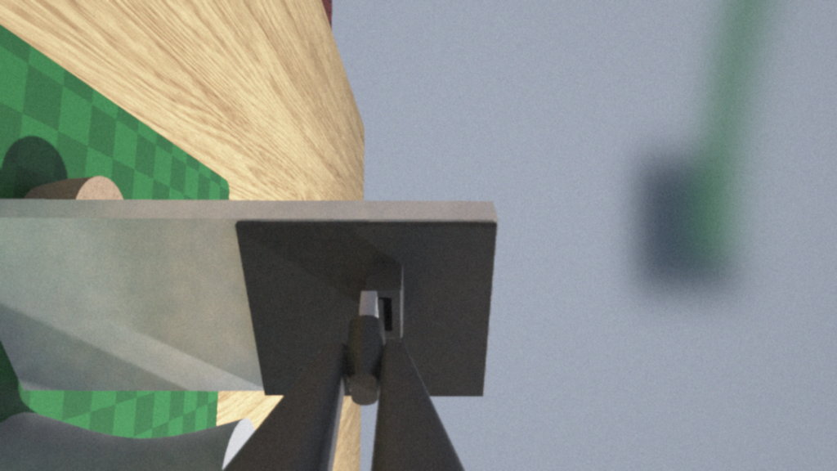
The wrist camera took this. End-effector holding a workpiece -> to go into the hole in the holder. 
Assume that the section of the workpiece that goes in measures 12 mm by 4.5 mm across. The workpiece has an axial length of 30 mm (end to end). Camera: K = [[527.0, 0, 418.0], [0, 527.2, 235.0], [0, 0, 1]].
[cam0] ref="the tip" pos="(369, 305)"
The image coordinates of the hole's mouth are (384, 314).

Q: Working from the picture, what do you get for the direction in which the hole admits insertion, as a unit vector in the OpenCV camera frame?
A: [0.00, -0.46, 0.89]
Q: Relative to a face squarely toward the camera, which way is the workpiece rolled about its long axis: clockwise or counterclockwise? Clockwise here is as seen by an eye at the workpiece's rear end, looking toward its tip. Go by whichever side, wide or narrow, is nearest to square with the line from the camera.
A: Counterclockwise
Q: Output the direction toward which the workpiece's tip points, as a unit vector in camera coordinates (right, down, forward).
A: [-0.02, -0.61, 0.79]
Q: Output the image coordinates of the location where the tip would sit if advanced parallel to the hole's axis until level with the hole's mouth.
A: (370, 303)
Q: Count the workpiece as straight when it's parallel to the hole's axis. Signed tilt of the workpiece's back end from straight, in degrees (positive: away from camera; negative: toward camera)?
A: +10°
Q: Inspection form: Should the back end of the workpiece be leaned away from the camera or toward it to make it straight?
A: The back end should be leaned 10° toward the camera.
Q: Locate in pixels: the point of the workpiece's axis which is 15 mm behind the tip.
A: (367, 344)
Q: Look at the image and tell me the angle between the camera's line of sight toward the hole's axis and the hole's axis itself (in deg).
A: 36 degrees
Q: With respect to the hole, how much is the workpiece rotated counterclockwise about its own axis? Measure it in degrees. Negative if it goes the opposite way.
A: 0
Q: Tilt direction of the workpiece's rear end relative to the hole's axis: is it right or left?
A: Right
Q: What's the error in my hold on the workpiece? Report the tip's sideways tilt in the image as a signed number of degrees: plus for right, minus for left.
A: -2°
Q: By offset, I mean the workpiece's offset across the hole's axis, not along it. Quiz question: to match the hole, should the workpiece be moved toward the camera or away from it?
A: Away from it
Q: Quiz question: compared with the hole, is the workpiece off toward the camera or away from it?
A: Toward it
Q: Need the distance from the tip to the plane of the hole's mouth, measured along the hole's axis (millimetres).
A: 1 mm
